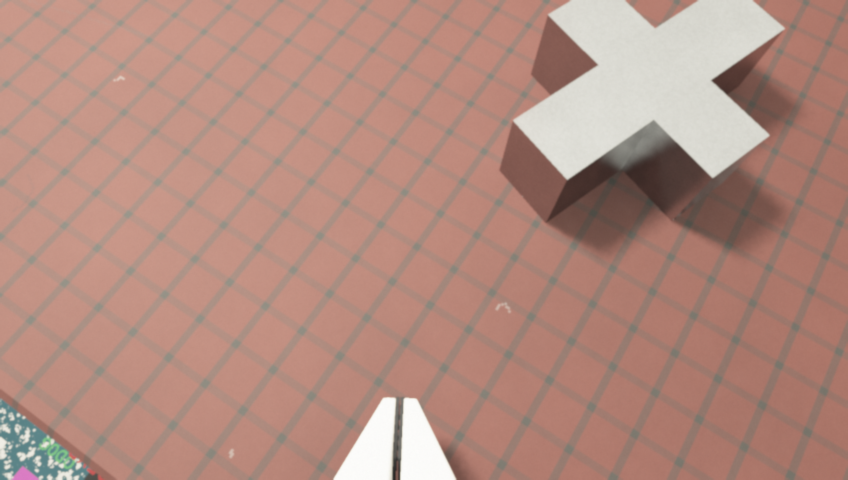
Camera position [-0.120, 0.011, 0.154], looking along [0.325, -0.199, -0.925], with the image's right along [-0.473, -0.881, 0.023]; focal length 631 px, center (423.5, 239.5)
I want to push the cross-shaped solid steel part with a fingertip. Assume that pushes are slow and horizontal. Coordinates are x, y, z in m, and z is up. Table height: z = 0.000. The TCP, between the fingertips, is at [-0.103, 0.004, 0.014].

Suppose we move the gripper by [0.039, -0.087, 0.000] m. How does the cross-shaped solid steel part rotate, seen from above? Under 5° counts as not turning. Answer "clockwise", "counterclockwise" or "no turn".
no turn

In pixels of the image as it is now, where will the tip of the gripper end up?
[623, 114]

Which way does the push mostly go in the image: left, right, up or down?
up

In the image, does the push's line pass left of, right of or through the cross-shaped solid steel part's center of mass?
Through it

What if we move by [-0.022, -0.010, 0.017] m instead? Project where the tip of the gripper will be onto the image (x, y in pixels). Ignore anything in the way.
[502, 479]

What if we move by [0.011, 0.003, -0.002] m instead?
[366, 368]
